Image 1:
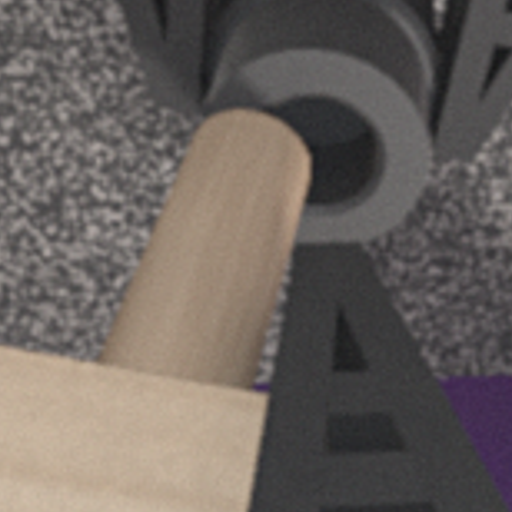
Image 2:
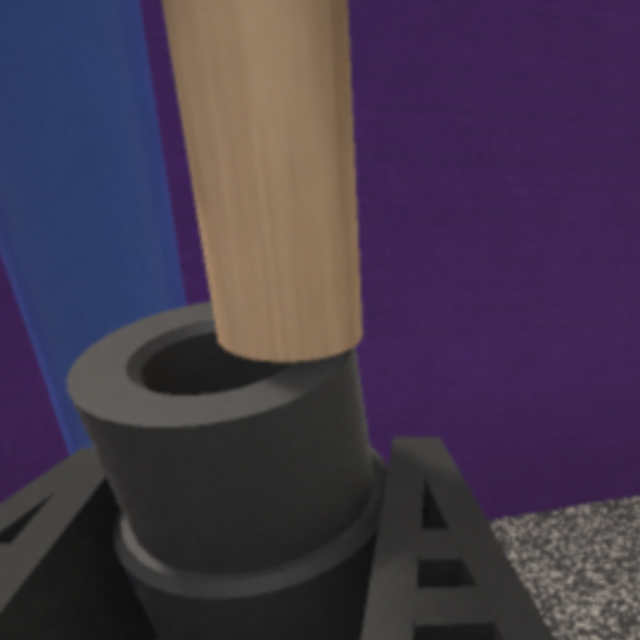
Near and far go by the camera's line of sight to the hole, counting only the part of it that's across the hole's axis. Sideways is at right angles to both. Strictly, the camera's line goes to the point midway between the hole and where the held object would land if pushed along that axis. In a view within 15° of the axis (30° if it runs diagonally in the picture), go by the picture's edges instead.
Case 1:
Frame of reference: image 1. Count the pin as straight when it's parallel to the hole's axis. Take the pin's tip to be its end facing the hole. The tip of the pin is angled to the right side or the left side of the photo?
It is angled to the right side.
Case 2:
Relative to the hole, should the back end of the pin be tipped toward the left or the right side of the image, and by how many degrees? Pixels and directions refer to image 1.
Toward the right side, 4 degrees
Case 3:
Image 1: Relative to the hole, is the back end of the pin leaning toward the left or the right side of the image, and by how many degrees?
Toward the left side, 4 degrees
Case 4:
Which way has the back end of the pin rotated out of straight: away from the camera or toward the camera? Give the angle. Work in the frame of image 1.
Away from the camera, 5°
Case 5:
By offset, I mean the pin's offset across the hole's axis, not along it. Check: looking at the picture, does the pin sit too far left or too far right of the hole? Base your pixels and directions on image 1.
Too far left
